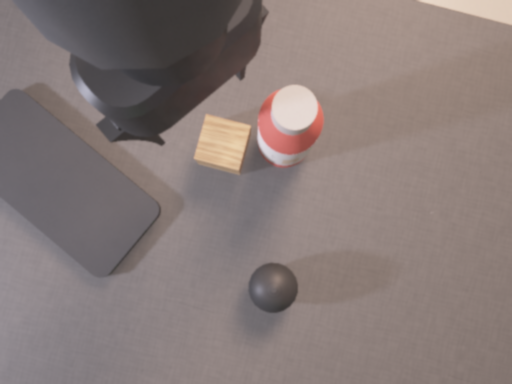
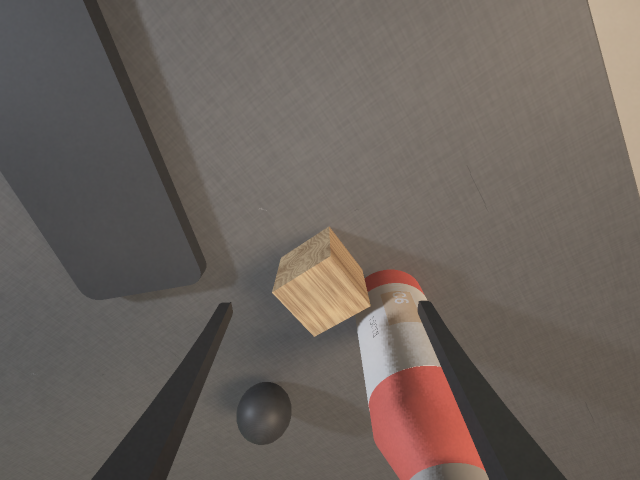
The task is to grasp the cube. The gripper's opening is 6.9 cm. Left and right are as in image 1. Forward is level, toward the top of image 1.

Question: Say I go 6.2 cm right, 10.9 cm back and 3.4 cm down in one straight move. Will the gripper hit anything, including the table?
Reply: Yes
